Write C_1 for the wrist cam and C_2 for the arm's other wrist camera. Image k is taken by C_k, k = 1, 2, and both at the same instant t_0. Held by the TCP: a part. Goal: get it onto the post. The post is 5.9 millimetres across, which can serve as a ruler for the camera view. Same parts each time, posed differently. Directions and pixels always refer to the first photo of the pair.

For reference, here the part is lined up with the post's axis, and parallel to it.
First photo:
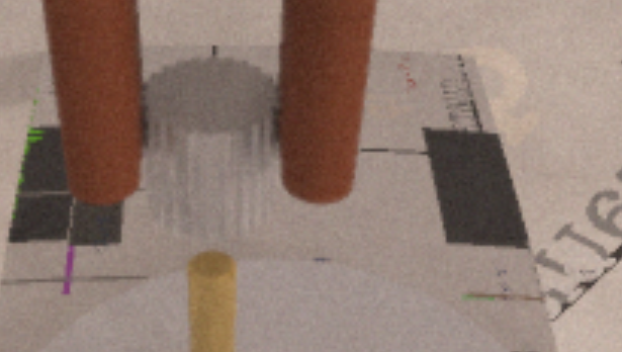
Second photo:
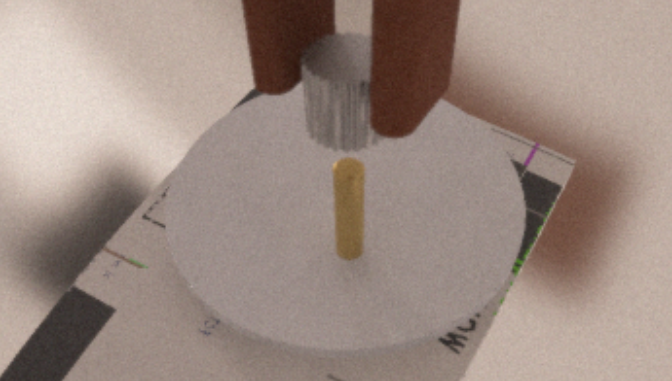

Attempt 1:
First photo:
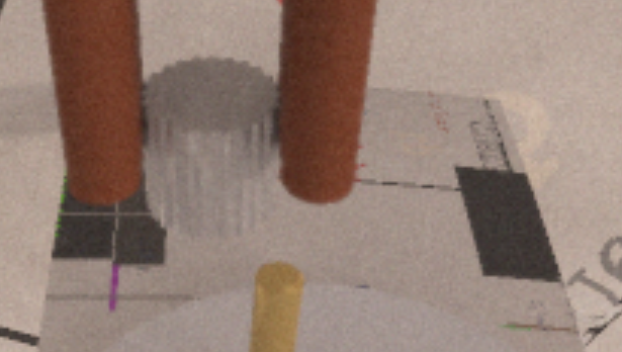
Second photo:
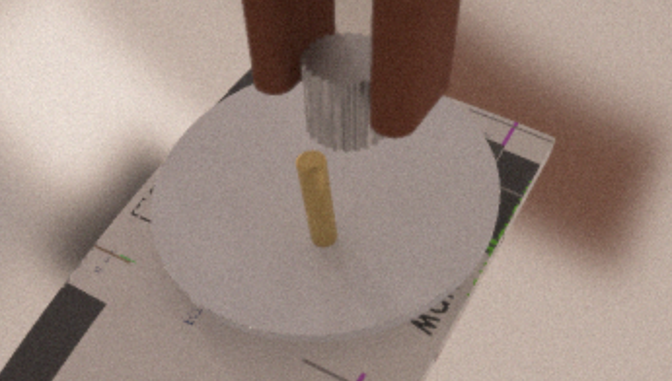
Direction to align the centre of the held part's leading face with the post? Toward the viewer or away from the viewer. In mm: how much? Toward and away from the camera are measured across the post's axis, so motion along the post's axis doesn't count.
1.6 mm away
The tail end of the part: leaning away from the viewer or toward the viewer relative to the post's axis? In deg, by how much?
4 deg toward
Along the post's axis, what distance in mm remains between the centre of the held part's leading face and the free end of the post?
12.2 mm

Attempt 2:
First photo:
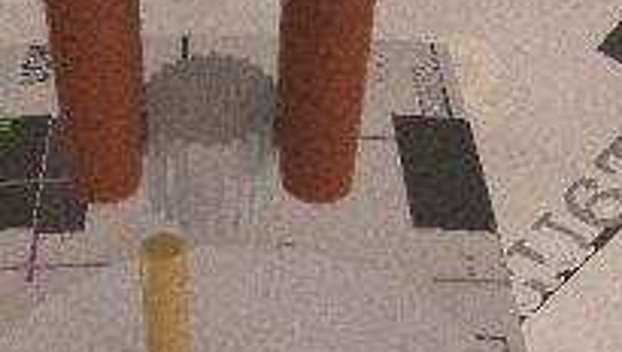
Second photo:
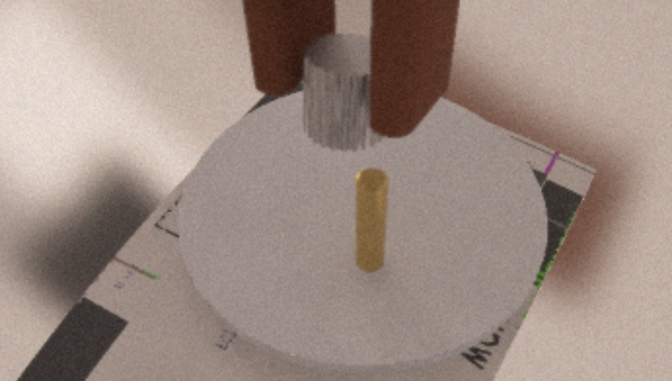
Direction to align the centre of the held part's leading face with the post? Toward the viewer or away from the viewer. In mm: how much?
0.7 mm away
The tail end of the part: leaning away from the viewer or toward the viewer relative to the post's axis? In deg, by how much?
8 deg toward
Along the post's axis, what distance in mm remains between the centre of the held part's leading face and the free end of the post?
9.3 mm
